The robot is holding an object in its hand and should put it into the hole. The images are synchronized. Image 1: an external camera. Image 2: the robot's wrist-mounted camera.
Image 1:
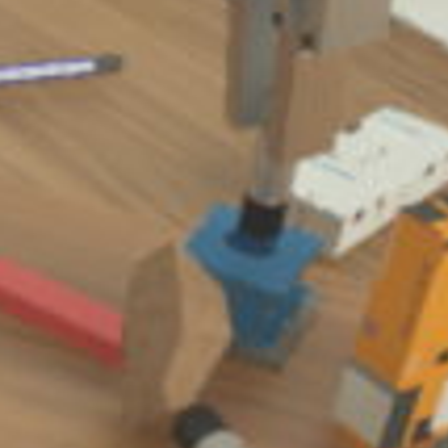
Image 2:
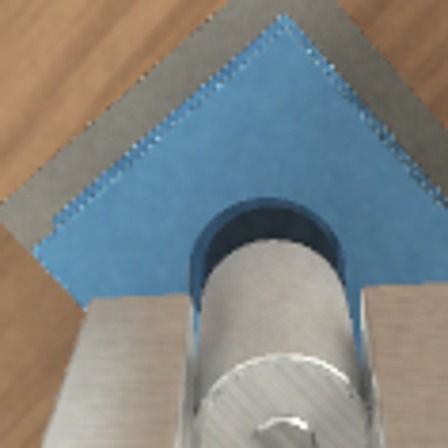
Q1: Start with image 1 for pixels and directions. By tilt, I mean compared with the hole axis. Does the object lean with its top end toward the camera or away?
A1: toward
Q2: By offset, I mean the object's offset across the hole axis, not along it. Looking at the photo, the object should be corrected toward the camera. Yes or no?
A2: Yes
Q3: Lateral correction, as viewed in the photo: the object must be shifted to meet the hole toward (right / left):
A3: Left
